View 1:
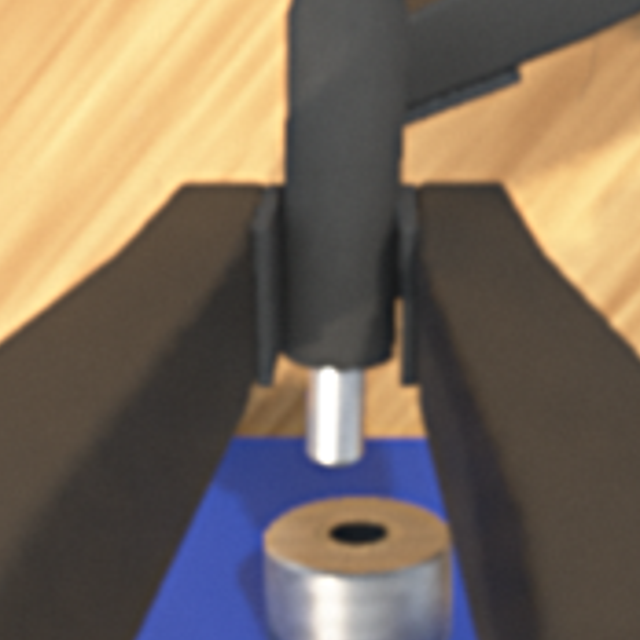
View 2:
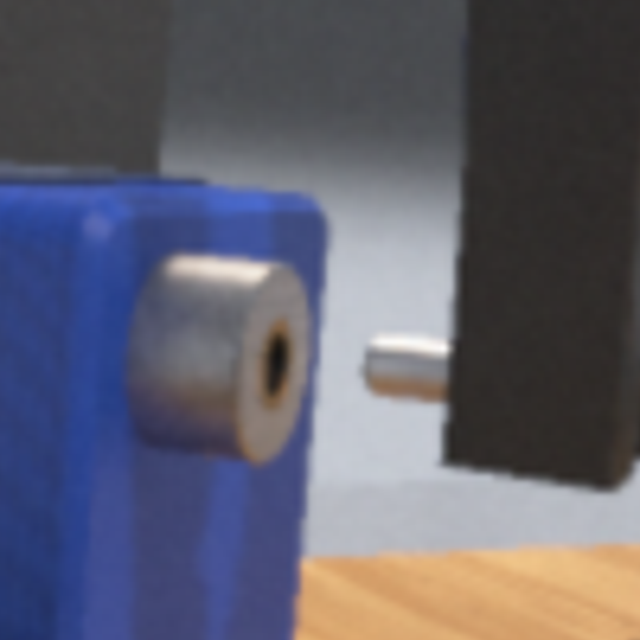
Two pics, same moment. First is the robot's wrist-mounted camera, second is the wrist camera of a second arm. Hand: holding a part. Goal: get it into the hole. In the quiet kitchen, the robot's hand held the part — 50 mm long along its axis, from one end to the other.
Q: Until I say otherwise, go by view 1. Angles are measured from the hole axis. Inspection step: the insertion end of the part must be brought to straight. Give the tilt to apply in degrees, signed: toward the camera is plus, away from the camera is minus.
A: 2°

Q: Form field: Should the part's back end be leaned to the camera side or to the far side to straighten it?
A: The back end should be leaned 2° to the far side.

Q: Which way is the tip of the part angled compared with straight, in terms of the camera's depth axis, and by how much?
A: Away from the camera, 2°

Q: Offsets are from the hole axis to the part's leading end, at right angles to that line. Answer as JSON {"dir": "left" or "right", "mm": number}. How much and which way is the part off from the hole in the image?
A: {"dir": "left", "mm": 2.2}

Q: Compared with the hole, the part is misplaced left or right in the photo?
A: Left

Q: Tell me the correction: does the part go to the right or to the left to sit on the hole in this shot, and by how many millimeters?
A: To the right, 2.2 millimeters

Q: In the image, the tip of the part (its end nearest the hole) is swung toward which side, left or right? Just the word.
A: left

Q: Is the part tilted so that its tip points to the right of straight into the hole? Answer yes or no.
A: no

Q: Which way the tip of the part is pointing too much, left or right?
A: It points too much to the left.
